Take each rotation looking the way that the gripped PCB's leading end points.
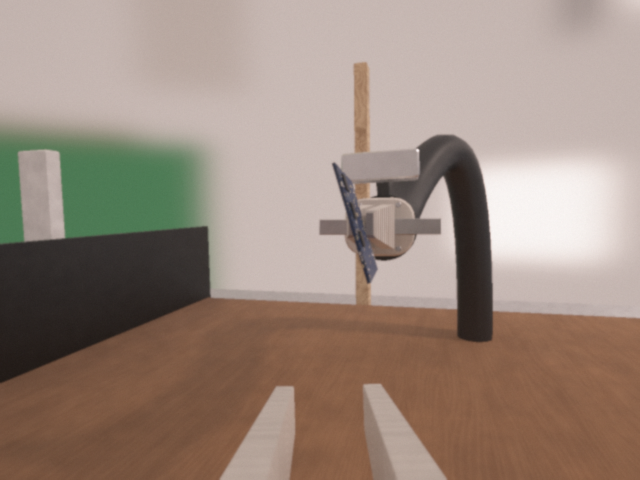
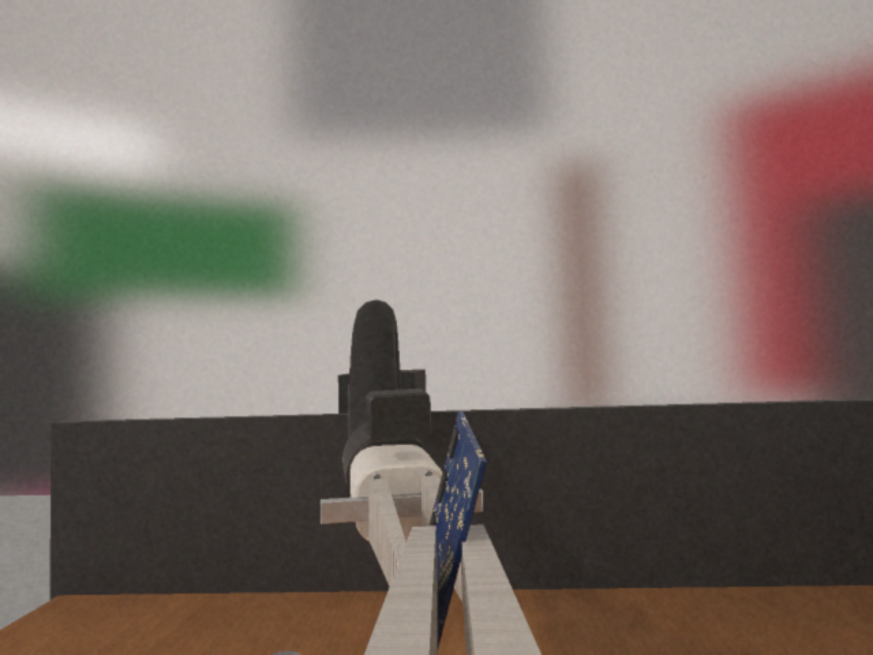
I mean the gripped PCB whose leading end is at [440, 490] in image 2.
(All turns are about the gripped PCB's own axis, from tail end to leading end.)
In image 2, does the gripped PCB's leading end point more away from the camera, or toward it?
away
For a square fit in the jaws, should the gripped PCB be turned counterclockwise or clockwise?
counterclockwise
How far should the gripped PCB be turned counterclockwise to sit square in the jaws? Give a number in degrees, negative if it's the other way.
16
